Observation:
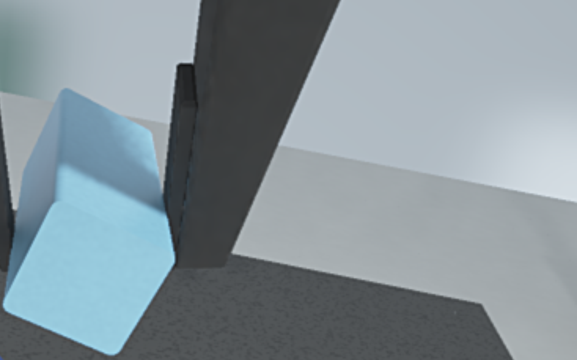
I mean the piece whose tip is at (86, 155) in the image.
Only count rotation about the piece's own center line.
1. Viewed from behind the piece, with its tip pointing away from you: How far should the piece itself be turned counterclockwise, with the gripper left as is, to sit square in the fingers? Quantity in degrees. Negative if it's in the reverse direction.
27
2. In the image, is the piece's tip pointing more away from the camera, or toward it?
away
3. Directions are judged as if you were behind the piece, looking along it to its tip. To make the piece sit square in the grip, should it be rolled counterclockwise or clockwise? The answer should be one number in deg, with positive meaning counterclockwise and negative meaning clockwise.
27
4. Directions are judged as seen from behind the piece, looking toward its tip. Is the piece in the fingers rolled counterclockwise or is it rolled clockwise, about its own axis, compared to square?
clockwise
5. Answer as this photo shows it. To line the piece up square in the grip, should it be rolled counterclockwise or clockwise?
counterclockwise
